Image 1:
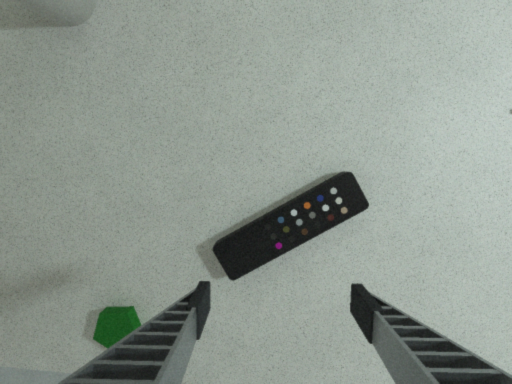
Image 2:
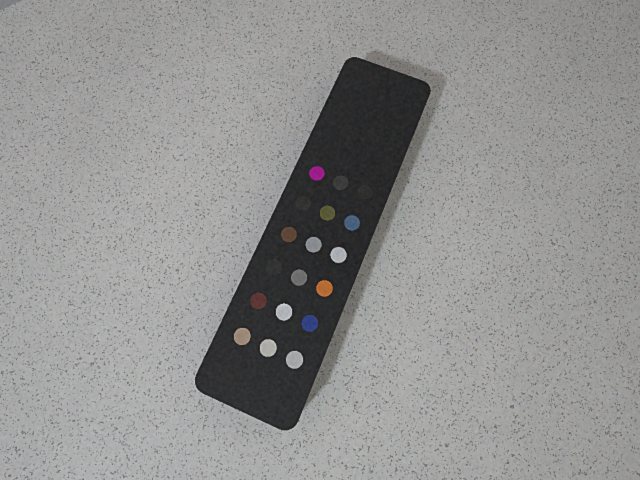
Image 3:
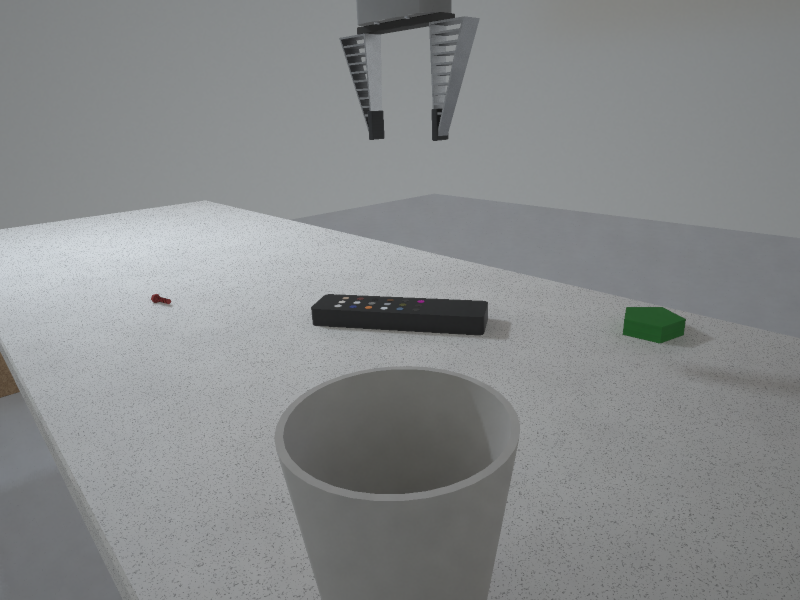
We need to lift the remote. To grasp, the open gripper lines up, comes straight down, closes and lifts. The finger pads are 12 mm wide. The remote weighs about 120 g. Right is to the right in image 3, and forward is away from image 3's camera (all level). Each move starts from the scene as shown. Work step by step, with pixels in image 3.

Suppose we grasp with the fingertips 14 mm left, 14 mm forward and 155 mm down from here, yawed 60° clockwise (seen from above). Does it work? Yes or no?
Open fingertips: [388, 314] and [406, 291]
Their height above the table: 22 mm
Way in: clear.
Between the pads: nothing. They close 3 mm short of it.
Answer: No

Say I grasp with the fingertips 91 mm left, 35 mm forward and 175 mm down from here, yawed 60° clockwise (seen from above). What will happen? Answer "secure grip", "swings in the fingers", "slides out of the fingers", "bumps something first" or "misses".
Open fingertips: [311, 328] and [336, 304]
Their height above the table: 3 mm
Way in: clear.
The fingers overlap it by 16 mm from their tips.
Width at the pads: 45 mm
Once gripped, the pads press on it head-on.
Weight: about 120 g
Center of mass: [399, 313], 80 mm horizontally from the middle of where it's gripped
The pads can hold that.
Answer: secure grip

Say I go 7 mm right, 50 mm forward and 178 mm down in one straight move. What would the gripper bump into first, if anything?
Path of the gripper's tip: [406, 139] to [418, 309]
Height above the table: 177 mm to 0 mm
After 165 mm, a finger hits the remote at [439, 303].
Answer: The remote

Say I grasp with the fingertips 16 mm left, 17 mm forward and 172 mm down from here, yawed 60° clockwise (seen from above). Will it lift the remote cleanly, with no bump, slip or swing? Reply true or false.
Open fingertips: [388, 330] and [405, 305]
Their height above the table: 5 mm
Way in: clear.
The fingers overlap it by 13 mm from their tips.
Width at the pads: 45 mm
Once gripped, the pads press on it head-on.
Weight: about 120 g
Center of mass: [399, 313], 2 mm horizontally from the middle of where it's gripped
The pads can hold that.
Answer: true

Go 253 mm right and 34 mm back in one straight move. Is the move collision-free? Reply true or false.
Path of the gripper's tip: [406, 139] to [719, 129]
Height above the table: 177 mm to 177 mm
Nothing is in the way.
Answer: true
